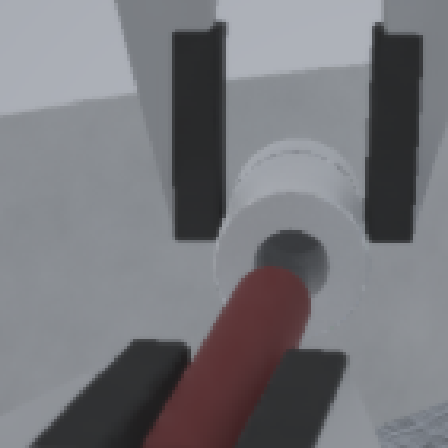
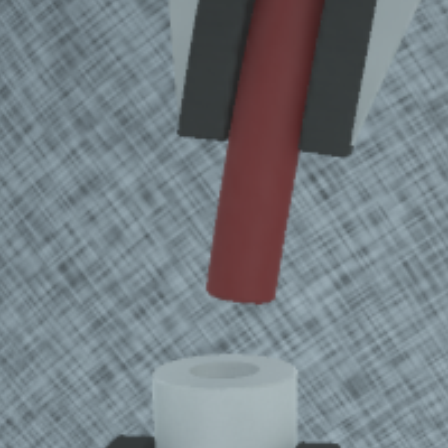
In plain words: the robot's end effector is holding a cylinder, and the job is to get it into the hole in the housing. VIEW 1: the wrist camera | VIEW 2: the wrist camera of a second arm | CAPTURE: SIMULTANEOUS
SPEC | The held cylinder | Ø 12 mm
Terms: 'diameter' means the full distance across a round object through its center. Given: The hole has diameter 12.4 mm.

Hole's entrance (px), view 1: (291, 266)
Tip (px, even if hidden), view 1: (273, 302)
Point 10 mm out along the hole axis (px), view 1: (289, 287)
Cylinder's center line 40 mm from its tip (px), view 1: (213, 426)
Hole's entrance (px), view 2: (224, 369)
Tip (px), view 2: (239, 297)
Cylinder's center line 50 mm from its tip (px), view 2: (290, 10)
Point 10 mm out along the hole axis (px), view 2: (224, 312)
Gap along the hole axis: 12.3 mm
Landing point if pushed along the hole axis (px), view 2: (239, 367)
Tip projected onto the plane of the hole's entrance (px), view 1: (276, 276)
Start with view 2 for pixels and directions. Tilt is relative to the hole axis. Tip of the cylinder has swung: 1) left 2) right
1
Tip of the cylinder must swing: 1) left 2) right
2
